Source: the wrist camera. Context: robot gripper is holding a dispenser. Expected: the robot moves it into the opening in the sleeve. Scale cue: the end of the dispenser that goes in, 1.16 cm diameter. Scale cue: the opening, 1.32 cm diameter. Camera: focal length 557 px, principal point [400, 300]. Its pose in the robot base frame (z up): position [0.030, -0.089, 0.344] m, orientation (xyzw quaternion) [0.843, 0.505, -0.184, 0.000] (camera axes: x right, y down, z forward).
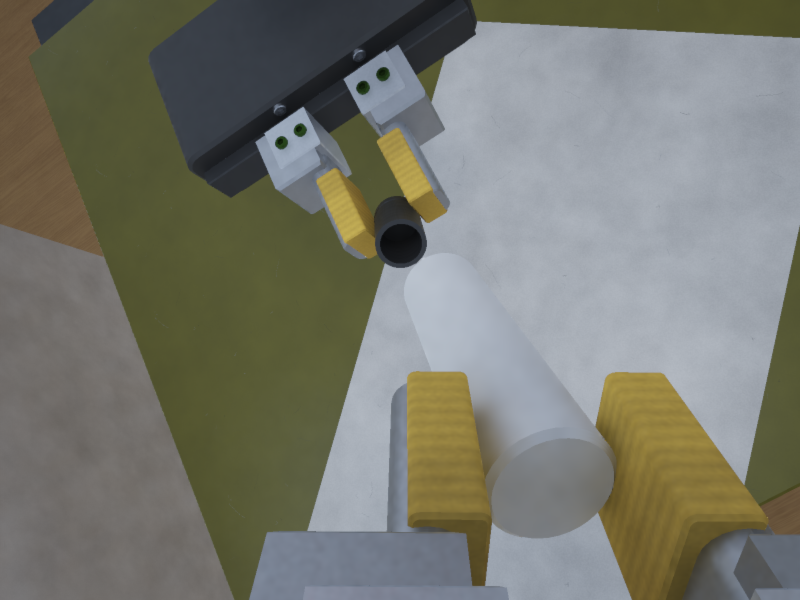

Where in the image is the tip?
[425, 260]

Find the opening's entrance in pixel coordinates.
[401, 244]

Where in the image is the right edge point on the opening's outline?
[421, 239]

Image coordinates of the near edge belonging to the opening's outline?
[396, 224]

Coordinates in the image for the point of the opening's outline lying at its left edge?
[380, 248]

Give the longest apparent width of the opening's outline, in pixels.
42 px

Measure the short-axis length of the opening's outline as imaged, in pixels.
40 px

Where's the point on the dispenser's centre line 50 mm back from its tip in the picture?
[471, 342]

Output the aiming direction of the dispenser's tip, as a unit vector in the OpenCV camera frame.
[-0.14, -0.40, 0.91]

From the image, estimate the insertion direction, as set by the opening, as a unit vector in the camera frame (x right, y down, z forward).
[-0.05, -0.43, 0.90]

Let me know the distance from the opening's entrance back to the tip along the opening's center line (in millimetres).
15.7 mm

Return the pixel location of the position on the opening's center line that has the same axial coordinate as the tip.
[404, 263]

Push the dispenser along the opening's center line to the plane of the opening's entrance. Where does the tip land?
[420, 241]

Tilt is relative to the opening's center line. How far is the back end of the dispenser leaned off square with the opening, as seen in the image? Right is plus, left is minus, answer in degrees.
5°

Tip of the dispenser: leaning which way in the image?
Left

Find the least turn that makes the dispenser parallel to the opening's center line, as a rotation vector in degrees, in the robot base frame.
[4, -1, -4]

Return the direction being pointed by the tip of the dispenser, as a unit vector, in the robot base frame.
[-0.68, -0.09, -0.73]

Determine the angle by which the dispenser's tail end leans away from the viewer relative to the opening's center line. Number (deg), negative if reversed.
-1
